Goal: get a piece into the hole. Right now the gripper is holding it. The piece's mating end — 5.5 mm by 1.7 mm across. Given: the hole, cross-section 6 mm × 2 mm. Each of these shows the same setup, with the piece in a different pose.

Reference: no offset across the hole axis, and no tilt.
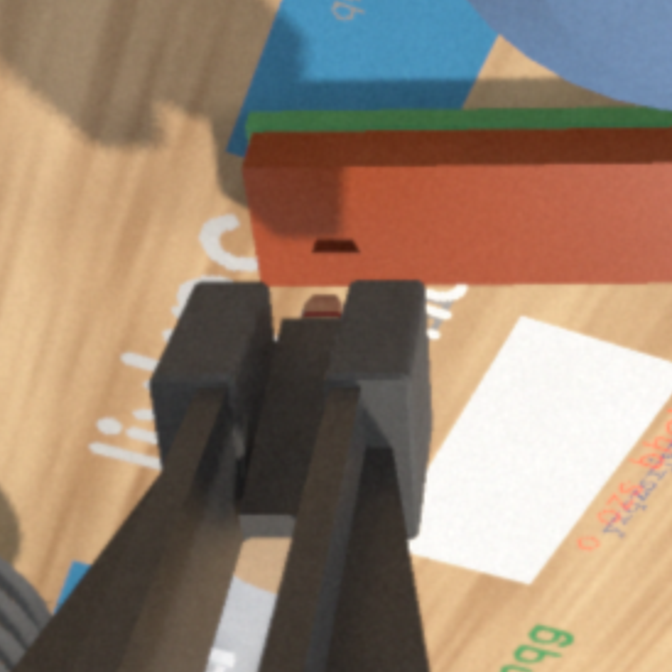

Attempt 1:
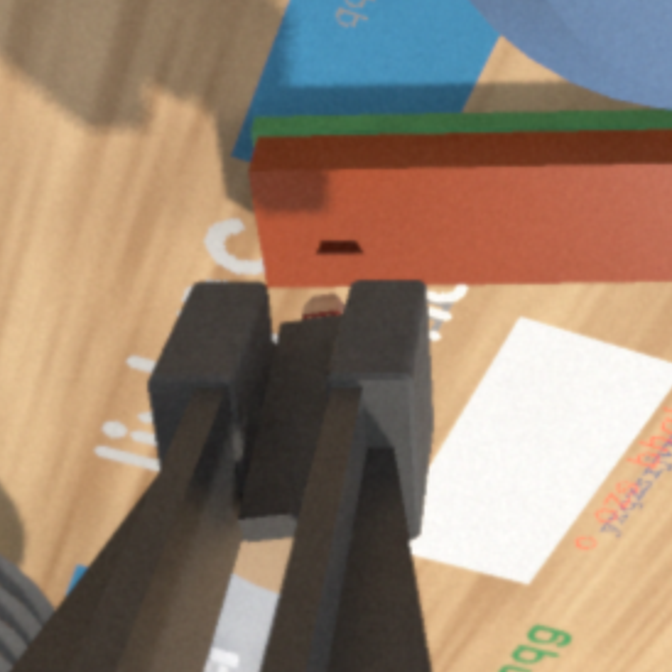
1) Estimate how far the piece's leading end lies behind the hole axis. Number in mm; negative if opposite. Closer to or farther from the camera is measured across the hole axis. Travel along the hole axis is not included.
-2.4
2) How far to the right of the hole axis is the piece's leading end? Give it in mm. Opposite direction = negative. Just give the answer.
-0.6
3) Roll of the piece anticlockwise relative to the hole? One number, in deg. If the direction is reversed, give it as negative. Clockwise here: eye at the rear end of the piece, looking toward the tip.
9
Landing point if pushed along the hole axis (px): (336, 231)

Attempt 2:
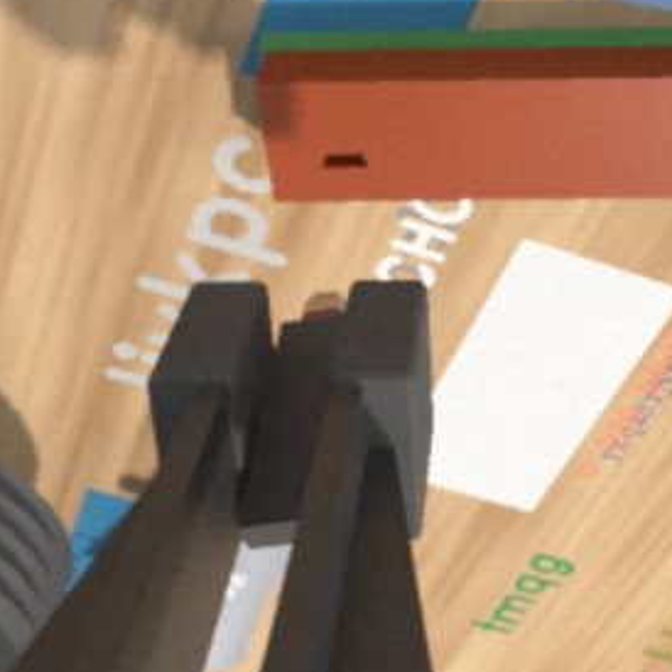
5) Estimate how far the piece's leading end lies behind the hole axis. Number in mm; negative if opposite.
3.6
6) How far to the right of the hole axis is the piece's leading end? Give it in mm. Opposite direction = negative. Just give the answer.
0.7
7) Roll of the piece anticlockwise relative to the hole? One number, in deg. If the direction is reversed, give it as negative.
11
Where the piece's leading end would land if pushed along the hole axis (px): (346, 185)

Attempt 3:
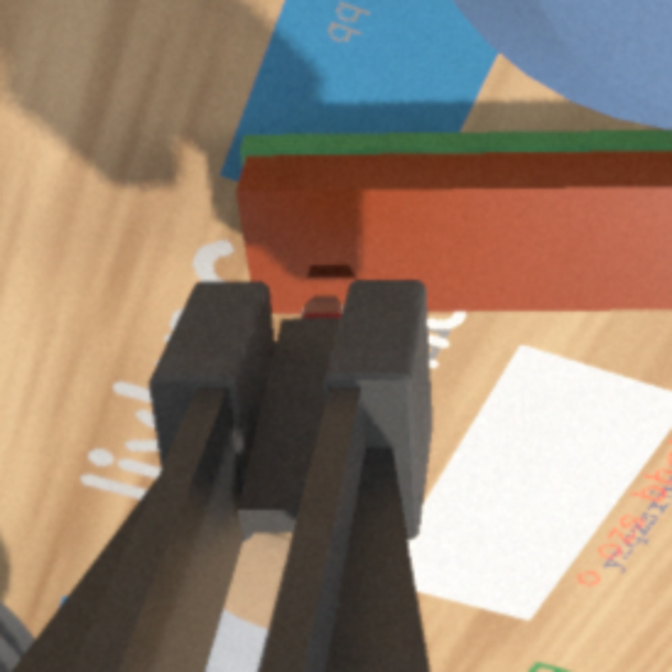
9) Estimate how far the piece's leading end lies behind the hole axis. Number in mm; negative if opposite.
-0.1
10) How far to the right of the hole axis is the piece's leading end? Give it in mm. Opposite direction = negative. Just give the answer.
0.1
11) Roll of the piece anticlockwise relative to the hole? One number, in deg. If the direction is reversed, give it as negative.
0
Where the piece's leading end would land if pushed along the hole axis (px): (331, 271)

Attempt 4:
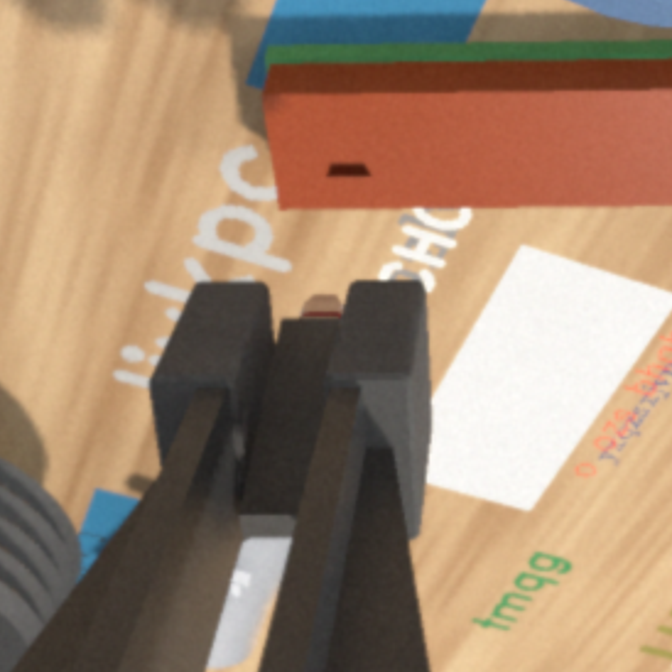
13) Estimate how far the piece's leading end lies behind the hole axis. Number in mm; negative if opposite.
0.1
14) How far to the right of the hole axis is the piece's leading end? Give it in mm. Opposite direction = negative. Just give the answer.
0.0
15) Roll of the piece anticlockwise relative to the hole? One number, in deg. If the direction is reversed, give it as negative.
0
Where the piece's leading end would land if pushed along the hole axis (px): (348, 170)
